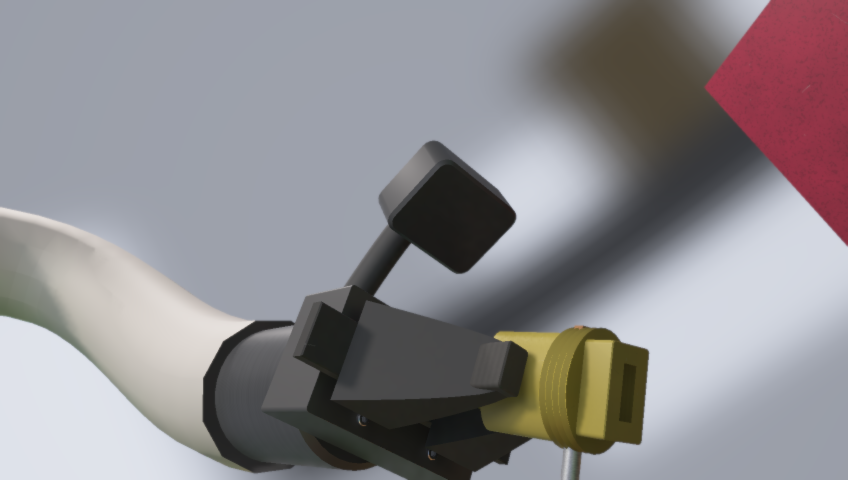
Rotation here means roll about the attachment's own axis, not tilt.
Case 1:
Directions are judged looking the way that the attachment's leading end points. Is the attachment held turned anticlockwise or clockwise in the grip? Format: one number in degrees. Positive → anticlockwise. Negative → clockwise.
-15.3
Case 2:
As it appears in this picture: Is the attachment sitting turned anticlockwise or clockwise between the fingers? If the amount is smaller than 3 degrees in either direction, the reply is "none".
Anticlockwise
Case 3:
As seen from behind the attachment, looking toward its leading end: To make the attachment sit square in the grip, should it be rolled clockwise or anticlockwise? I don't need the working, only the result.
Anticlockwise
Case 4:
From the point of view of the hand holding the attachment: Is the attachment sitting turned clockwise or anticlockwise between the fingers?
Clockwise
